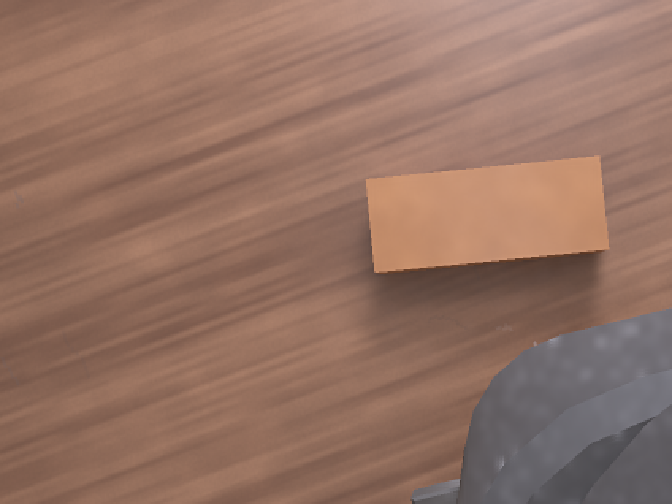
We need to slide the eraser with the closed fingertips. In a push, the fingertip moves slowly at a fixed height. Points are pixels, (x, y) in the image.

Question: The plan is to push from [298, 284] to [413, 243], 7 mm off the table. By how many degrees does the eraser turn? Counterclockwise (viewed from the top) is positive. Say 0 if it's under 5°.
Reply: 0

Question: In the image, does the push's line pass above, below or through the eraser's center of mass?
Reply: Through it

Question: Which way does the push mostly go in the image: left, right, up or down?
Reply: right
